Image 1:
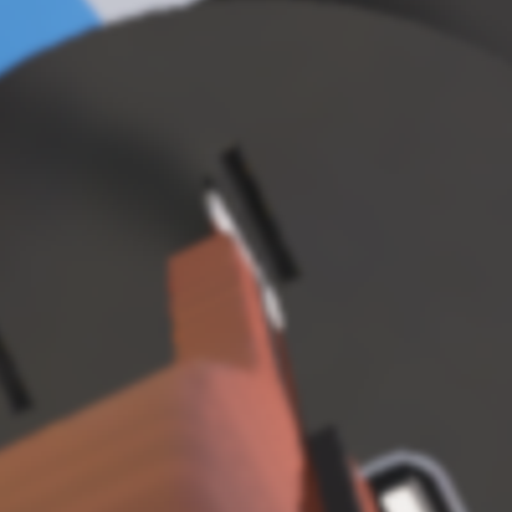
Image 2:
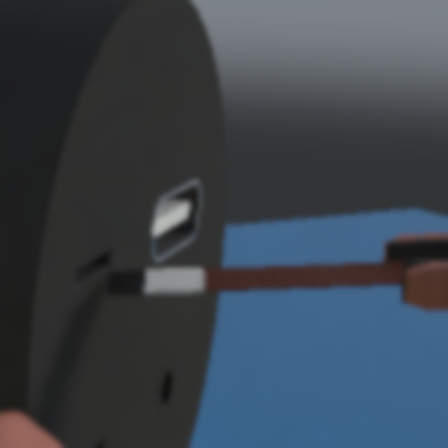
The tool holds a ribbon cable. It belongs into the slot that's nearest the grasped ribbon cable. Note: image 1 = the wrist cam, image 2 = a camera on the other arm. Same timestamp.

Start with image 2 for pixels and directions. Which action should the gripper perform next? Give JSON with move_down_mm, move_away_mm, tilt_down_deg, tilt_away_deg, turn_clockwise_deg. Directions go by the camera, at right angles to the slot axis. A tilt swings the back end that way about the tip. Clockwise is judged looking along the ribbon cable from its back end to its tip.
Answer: {"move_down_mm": -1.3, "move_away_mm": -0.8, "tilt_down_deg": 9, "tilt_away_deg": -16, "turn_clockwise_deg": 2}
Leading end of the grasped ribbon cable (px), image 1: (237, 230)
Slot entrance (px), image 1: (256, 214)
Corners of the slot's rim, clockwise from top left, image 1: (215, 154), (234, 145), (297, 274), (278, 283)
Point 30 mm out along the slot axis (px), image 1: (181, 236)
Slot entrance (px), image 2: (94, 268)
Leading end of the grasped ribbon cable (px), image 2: (108, 283)
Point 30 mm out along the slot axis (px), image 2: (380, 303)
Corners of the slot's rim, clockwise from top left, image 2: (77, 271), (111, 251), (110, 265), (76, 286)
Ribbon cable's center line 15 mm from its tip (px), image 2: (251, 278)
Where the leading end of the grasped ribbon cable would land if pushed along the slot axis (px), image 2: (95, 281)
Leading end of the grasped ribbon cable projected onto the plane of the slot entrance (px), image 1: (240, 229)
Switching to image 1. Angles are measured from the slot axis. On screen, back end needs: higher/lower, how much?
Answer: Higher, 13°
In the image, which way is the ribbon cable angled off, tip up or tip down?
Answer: Tip up
